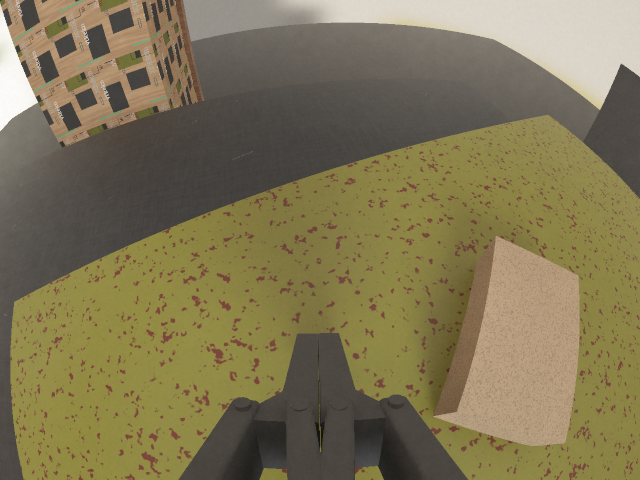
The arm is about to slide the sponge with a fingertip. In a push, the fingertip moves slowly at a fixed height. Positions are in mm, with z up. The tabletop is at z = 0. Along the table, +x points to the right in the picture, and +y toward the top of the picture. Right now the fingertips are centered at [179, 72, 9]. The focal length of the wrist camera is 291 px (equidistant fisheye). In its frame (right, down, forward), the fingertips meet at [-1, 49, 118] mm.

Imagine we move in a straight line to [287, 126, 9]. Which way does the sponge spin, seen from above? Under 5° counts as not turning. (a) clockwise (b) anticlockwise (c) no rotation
a

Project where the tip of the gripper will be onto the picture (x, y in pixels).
[501, 249]

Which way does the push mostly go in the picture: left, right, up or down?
right

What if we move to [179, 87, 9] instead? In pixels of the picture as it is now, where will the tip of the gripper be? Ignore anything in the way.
[318, 321]
